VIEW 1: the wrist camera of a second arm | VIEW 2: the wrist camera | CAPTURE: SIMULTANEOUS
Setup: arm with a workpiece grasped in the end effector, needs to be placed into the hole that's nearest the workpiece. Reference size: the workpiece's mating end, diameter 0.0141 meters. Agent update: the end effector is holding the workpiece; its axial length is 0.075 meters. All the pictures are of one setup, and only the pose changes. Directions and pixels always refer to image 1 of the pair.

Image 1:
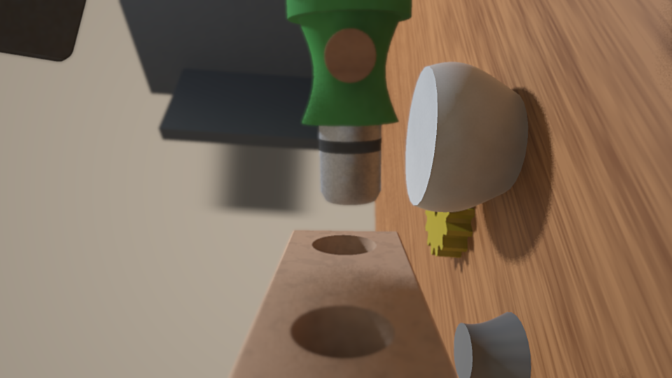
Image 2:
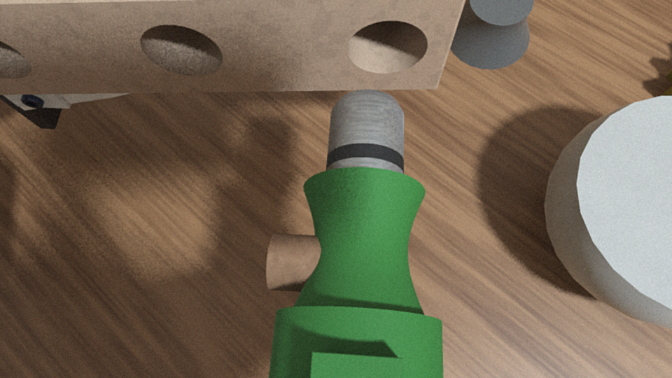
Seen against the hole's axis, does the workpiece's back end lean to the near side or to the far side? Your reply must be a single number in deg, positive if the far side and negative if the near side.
-3
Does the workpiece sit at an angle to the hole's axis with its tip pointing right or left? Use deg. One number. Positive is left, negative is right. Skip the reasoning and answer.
-1
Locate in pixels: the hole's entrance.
(344, 244)

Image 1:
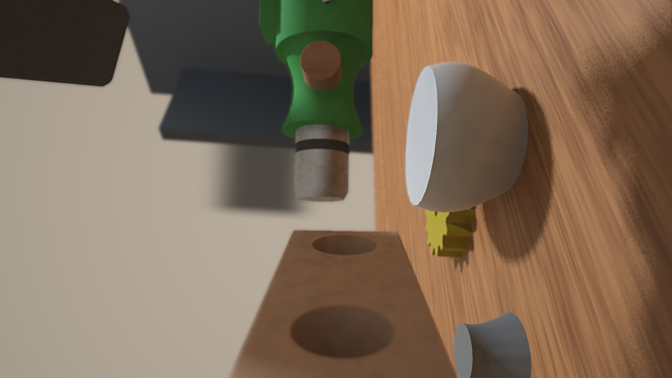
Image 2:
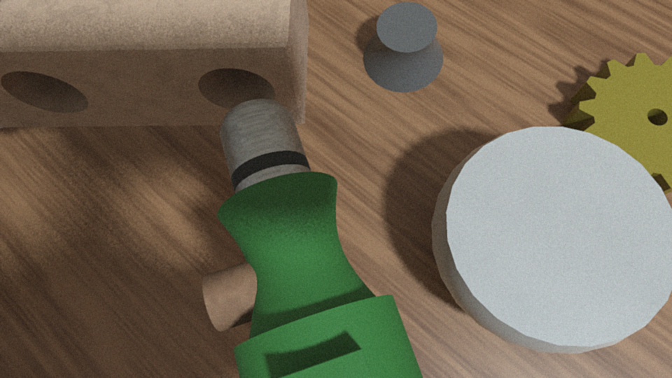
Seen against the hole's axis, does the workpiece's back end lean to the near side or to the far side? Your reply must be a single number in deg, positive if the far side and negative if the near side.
19
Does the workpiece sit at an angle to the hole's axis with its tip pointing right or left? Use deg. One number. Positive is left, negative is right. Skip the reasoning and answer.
1
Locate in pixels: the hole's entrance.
(344, 244)

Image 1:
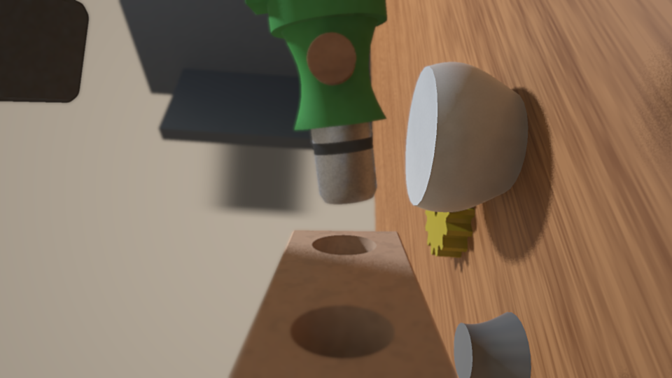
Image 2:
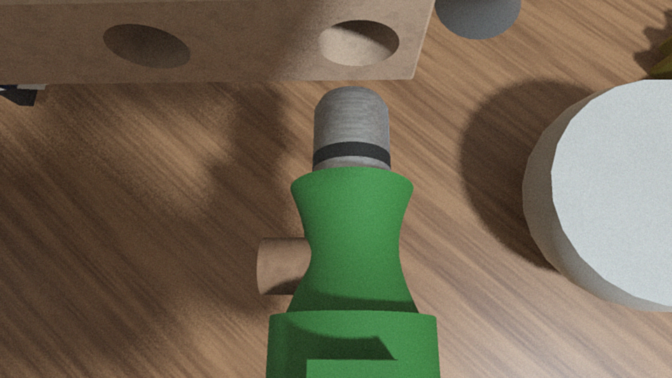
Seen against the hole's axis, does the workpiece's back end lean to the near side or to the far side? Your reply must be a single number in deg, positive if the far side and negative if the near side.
0
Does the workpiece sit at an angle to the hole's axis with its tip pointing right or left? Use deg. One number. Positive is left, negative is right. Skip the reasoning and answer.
-7
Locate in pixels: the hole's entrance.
(344, 244)

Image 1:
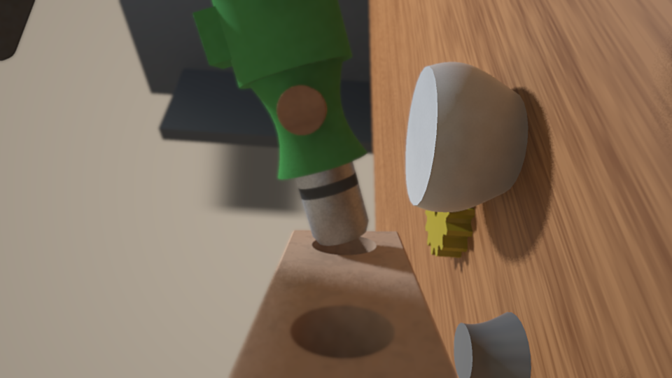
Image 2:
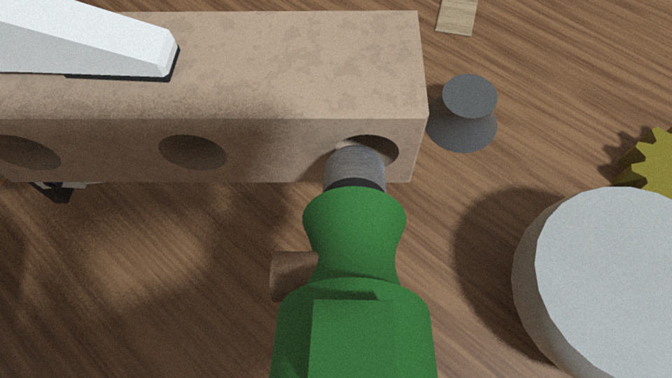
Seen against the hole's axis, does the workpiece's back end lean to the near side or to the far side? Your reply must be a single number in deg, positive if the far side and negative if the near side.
-1
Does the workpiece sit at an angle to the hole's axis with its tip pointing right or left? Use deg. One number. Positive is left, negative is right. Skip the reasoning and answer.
-16
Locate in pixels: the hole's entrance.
(344, 244)
